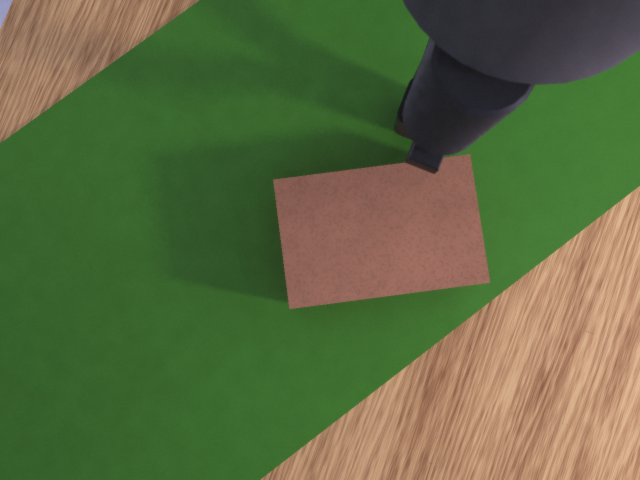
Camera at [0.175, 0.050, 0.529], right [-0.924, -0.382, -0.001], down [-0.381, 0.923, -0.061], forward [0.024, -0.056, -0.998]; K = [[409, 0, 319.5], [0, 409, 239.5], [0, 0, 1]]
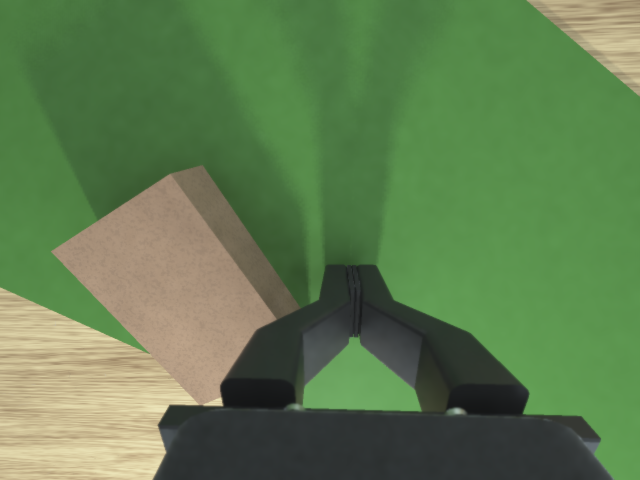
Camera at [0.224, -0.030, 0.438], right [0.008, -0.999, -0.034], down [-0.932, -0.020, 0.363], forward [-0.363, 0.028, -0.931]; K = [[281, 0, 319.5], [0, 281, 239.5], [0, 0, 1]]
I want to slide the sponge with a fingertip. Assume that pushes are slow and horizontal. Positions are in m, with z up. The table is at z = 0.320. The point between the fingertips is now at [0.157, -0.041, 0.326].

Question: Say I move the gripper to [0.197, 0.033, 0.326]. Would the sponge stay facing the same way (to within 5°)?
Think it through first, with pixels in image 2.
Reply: The push goes from [350, 286] to [177, 197].
In image 2, it goes mostly left.
The center of mass is at [201, 293]. Projected to the push's height, it's at [207, 284].
The push's line passes above the center of mass.
Pushing left, above the center of mass, turns it counterclockwise.
Answer: No

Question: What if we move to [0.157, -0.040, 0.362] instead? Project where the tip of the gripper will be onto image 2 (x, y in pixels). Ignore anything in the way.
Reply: [354, 342]

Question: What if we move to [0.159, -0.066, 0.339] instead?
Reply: [414, 301]
